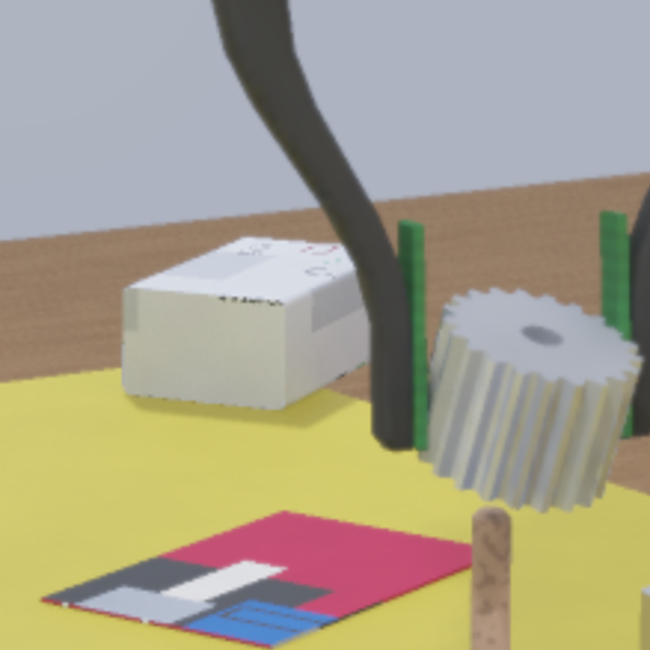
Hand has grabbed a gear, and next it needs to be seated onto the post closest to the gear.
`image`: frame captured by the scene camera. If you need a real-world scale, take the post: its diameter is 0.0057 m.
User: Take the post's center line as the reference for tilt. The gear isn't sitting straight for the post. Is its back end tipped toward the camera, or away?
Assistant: Toward
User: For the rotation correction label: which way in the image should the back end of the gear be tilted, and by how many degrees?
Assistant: Left, 13°
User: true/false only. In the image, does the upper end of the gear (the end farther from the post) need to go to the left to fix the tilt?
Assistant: true
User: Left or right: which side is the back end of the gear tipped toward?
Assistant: Right
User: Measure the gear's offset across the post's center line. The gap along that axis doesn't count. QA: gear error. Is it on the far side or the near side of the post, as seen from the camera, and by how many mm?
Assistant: Near side, 4 mm
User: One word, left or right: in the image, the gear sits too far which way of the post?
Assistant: right
